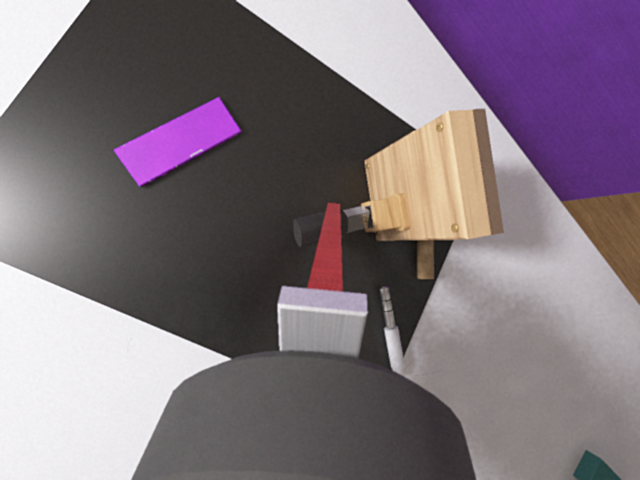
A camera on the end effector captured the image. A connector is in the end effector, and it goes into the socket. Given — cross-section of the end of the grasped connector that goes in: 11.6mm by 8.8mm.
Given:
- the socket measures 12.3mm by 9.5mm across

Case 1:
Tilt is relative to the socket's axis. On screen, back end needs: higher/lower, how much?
Higher, 5°

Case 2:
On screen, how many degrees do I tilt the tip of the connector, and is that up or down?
5°, down

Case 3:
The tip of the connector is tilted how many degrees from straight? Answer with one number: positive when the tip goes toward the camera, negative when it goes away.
-3°

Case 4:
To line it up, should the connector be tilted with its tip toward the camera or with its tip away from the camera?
Tilt it 3° with its tip toward the camera.

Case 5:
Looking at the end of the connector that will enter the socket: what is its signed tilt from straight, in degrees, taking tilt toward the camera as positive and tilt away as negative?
-3°

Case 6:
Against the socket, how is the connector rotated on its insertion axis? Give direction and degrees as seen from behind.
Clockwise 37°
